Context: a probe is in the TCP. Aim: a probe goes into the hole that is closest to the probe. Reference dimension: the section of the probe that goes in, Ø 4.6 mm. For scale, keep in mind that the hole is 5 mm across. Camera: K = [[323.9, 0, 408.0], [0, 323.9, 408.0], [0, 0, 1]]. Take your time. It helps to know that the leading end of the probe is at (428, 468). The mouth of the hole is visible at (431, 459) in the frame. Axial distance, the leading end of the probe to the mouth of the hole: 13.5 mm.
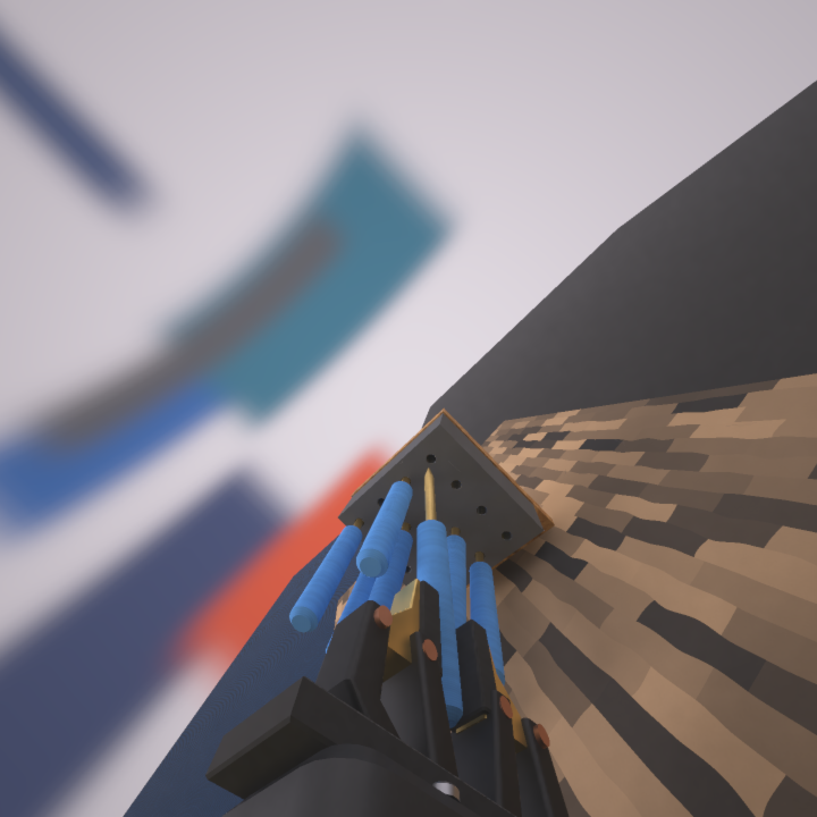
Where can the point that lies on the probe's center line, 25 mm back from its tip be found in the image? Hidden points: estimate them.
(430, 506)
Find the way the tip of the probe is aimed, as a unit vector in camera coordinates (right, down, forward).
[0.02, -0.51, 0.86]
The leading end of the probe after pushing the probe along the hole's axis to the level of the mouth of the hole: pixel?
(431, 459)
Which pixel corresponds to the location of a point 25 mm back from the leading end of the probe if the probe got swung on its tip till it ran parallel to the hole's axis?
(422, 490)
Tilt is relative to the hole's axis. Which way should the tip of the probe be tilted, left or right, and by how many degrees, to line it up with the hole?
Right, 12 degrees
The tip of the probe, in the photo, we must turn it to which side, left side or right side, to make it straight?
right
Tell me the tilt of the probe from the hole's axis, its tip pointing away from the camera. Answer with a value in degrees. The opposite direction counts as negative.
-16
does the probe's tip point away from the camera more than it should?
no
